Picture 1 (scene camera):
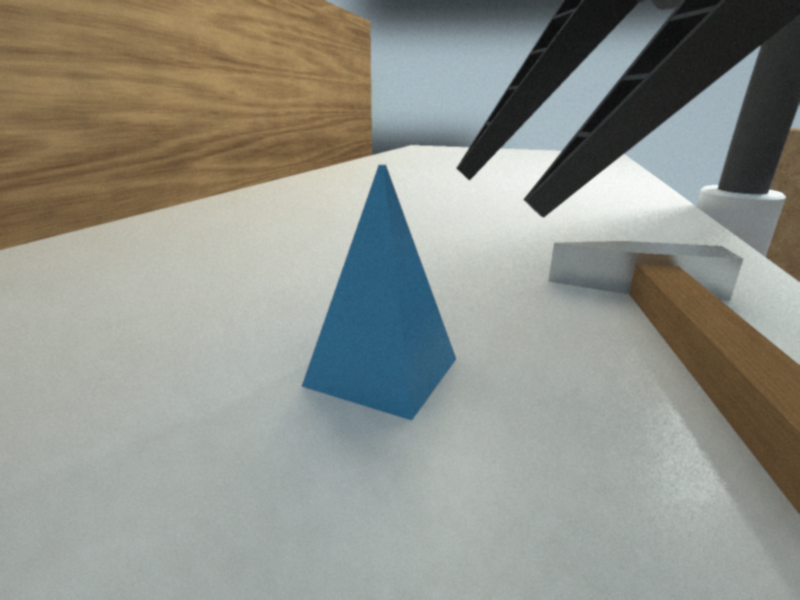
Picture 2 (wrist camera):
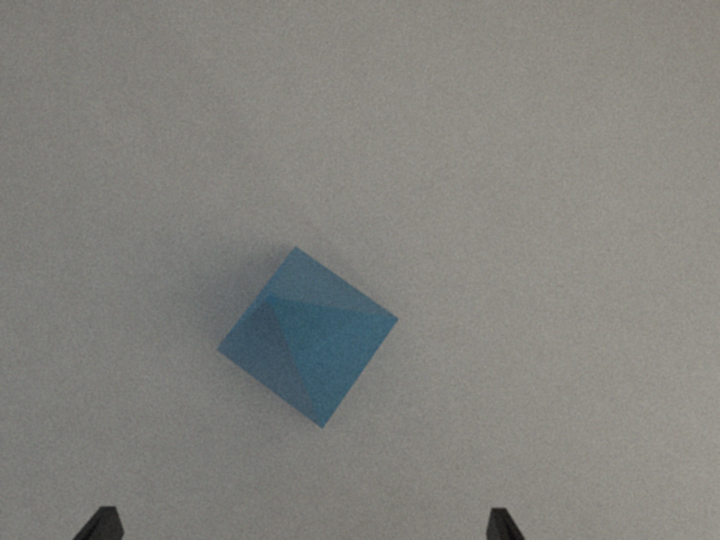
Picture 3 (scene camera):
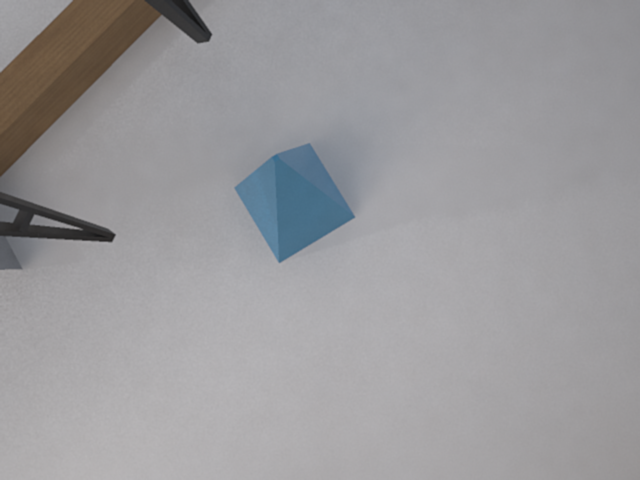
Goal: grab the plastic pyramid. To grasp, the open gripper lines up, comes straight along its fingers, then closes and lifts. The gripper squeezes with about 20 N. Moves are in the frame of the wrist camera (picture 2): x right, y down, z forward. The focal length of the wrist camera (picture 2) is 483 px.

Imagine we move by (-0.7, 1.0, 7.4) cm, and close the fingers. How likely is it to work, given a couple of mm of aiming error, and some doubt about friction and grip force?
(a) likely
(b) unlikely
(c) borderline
b
